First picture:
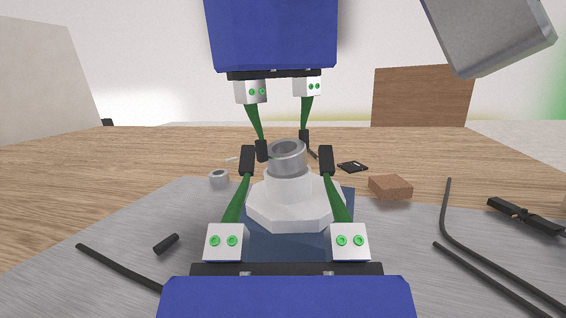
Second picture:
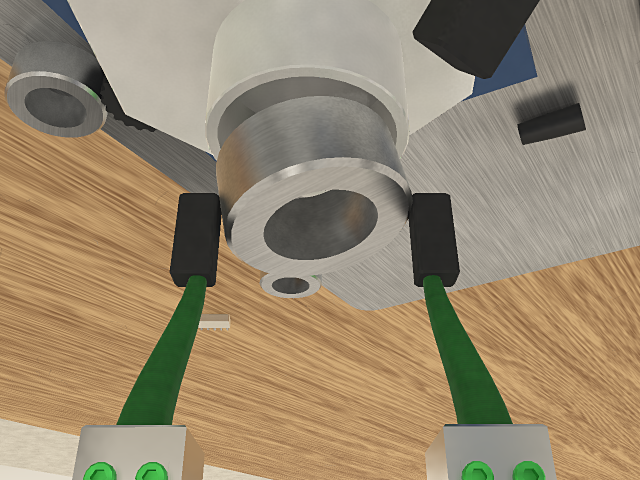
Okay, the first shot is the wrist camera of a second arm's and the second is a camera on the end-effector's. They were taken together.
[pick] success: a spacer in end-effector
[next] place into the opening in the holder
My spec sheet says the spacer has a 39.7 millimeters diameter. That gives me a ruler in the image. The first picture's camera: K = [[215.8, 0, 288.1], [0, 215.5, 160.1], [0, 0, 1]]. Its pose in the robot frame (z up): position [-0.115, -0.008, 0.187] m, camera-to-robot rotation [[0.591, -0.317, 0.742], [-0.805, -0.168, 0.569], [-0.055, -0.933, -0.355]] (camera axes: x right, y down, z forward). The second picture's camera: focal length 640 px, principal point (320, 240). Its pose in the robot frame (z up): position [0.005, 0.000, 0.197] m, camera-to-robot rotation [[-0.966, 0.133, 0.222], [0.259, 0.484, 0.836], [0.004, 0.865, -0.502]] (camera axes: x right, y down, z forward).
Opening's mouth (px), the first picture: (287, 169)
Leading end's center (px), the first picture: (287, 163)
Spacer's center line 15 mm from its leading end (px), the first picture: (284, 149)
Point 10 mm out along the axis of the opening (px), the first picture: (286, 160)
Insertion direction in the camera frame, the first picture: [0.06, 0.93, 0.35]
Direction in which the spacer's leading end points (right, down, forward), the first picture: [0.16, 0.85, 0.51]
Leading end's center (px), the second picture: (305, 163)
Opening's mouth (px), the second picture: (307, 140)
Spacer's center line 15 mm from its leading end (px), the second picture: (318, 217)
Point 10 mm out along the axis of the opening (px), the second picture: (307, 176)
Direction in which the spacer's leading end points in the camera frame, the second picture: [-0.20, -0.81, 0.55]
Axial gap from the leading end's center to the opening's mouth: 6.7 mm
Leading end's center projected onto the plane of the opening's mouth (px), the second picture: (305, 140)
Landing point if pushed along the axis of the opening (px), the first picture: (287, 169)

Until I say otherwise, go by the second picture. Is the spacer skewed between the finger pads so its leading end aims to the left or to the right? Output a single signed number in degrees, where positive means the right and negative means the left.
-11.0

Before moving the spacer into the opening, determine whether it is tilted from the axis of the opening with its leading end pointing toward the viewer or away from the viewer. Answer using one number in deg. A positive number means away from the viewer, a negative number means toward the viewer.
4.5

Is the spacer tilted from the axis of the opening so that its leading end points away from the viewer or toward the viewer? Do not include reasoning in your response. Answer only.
Away

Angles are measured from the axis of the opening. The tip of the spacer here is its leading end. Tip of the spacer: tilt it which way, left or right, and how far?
11.0° to the right
